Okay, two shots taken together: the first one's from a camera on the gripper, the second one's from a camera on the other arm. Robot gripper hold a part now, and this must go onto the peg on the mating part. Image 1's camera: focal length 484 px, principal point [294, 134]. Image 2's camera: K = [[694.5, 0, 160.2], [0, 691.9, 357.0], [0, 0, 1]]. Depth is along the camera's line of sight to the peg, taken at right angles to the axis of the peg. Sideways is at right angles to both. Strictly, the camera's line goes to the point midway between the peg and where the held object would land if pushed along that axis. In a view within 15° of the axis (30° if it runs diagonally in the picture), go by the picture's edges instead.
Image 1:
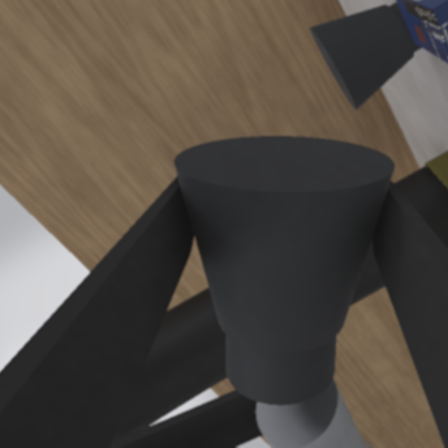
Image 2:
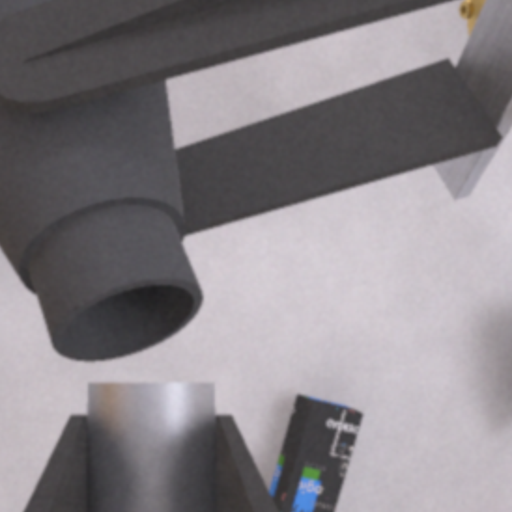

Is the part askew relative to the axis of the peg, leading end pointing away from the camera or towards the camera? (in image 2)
towards
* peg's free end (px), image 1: [296, 401]
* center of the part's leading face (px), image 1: [280, 365]
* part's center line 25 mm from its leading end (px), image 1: [282, 287]
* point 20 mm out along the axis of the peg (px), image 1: [274, 362]
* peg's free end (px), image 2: [151, 383]
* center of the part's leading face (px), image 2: [129, 323]
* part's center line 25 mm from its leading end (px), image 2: [93, 224]
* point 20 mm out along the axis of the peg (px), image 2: [151, 284]
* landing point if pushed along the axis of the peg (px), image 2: [129, 383]
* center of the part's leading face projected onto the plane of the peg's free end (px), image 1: [293, 387]
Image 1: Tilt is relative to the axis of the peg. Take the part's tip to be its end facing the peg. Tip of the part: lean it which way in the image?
Right
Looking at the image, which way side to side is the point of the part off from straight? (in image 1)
Left
